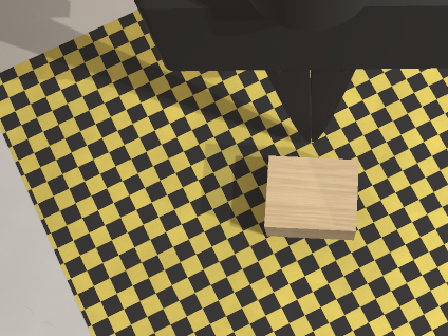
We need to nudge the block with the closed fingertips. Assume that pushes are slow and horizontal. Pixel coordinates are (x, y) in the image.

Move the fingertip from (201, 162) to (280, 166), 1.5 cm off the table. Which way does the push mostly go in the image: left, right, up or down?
right

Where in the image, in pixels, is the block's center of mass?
(312, 198)

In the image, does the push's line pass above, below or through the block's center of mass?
Above it

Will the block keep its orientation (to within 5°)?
No.
